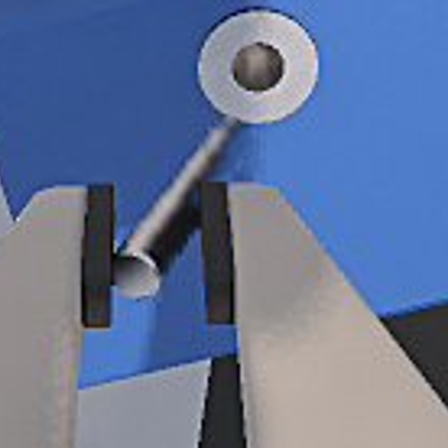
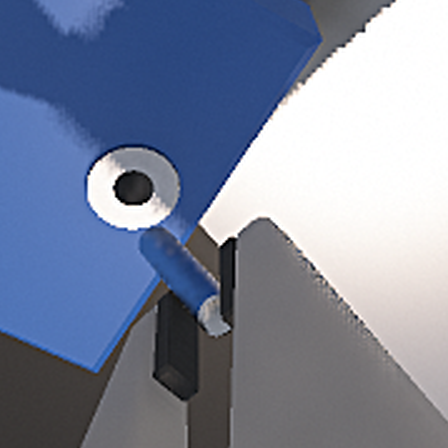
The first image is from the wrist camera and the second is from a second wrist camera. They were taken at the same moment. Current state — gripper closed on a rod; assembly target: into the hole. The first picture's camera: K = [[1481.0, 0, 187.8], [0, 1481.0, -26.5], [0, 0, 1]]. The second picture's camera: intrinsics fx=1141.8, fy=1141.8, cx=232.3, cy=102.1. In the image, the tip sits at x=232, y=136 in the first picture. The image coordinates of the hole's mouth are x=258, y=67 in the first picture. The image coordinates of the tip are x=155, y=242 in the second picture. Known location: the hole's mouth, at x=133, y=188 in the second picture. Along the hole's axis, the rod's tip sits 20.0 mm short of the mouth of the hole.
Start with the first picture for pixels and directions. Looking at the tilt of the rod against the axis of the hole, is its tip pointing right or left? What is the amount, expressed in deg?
20° right

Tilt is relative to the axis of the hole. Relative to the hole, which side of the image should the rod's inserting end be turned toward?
Left

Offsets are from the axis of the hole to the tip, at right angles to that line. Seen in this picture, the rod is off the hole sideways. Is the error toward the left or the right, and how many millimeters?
Toward the left, 4 mm

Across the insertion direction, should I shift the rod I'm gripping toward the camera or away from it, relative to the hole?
I should shift it away from the camera.

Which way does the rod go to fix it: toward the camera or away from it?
Away from the camera, 1 mm.

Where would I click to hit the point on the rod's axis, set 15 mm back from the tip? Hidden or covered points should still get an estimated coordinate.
x=186, y=201

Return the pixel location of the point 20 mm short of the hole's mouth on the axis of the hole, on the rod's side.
x=272, y=139

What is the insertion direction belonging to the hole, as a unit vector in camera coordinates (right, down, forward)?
[-0.03, -0.31, 0.95]

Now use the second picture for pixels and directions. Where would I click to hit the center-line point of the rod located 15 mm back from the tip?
x=185, y=276

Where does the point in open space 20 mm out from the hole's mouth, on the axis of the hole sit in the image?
x=132, y=260

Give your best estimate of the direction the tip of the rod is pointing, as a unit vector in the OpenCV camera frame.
[-0.30, -0.16, 0.94]

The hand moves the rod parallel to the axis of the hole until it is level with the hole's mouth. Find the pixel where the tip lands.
x=154, y=172

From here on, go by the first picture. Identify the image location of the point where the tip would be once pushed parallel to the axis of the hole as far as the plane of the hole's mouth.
x=223, y=65

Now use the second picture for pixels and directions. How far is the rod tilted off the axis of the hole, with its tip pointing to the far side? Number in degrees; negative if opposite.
15

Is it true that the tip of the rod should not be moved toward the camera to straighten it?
No
